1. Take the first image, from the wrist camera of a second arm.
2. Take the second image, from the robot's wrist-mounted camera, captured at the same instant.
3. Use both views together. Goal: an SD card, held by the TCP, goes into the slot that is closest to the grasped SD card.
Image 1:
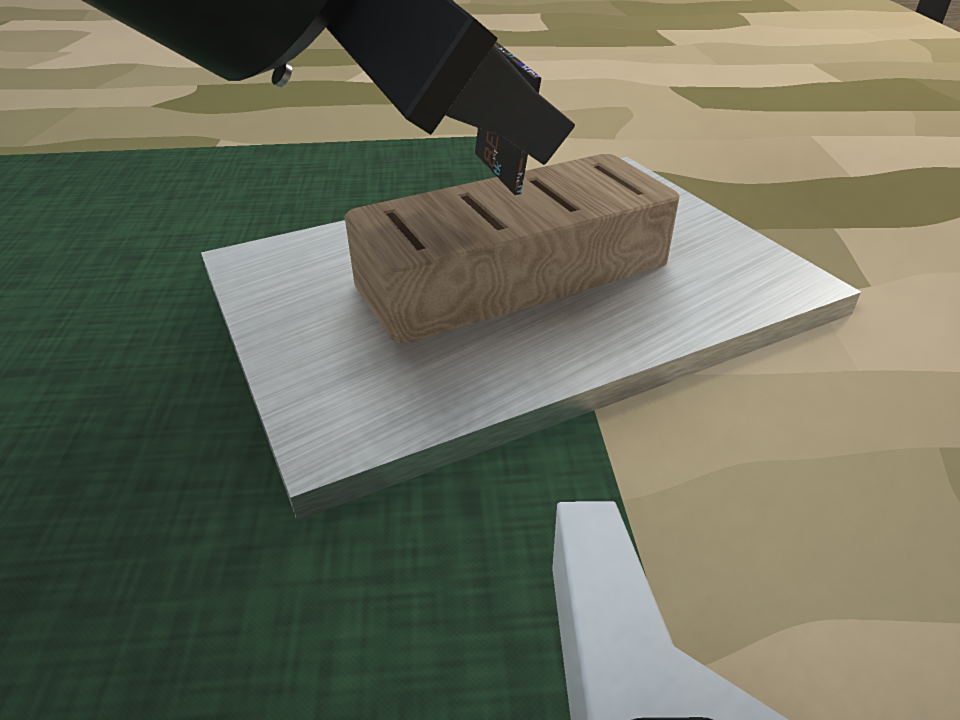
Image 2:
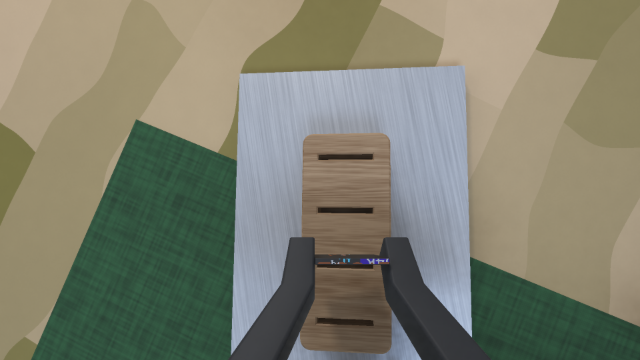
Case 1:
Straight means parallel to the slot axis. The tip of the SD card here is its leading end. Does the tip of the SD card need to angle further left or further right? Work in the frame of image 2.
Further right
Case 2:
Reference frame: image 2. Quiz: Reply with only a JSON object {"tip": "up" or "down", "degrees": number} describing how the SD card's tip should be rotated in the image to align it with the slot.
{"tip": "up", "degrees": 4}
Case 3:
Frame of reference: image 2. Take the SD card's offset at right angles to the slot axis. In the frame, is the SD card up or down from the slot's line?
It's up from the line in the frame.
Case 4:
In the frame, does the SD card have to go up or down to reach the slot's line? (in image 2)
It has to go down in the frame.
